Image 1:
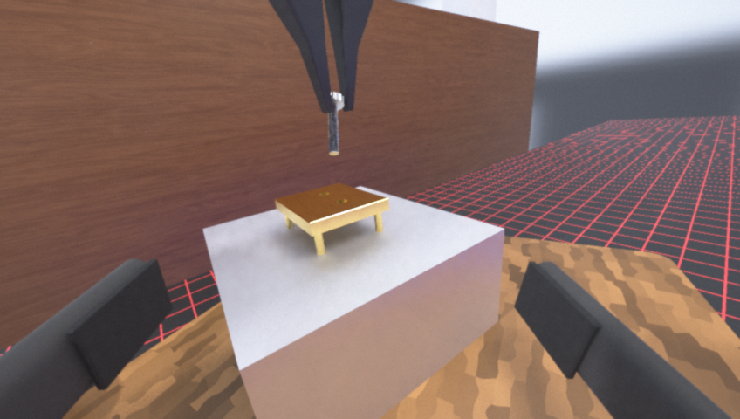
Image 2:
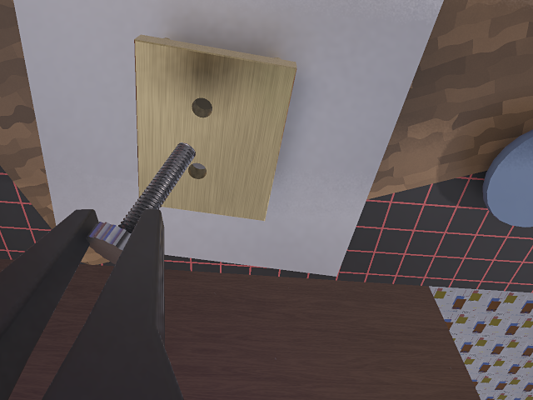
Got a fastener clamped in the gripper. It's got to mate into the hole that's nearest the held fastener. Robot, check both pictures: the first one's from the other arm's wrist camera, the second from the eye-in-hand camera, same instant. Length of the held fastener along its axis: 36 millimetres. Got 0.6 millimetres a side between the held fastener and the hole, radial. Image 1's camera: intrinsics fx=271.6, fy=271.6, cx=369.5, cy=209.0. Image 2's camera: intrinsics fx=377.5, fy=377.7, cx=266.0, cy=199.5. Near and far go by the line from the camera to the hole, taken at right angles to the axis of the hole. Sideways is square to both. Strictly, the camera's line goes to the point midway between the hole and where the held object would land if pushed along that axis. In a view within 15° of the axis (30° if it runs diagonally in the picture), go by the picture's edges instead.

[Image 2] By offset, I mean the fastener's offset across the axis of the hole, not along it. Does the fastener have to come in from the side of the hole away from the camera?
Yes

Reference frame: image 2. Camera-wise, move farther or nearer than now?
Nearer

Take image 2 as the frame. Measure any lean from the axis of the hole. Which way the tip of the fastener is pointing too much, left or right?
It points too much to the right.

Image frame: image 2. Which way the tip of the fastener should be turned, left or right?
It should be turned to the left.

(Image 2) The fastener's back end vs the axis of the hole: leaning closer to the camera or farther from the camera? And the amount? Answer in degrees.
Farther, 27.1°

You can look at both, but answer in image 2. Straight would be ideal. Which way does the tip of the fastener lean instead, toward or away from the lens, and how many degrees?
Toward the lens, 27.1°

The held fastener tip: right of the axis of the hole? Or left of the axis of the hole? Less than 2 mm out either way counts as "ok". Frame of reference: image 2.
ok
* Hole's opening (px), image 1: x=341, y=201
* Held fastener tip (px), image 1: x=334, y=153
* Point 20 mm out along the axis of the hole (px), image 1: x=337, y=170
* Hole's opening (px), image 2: x=202, y=107
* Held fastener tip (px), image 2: x=187, y=149
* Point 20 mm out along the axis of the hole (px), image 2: x=192, y=132
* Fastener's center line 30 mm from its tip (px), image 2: x=127, y=235
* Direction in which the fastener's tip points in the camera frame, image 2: [0.37, -0.76, 0.53]
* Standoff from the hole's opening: 29.9 mm
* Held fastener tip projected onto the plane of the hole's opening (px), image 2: x=202, y=110
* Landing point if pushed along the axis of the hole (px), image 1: x=340, y=201
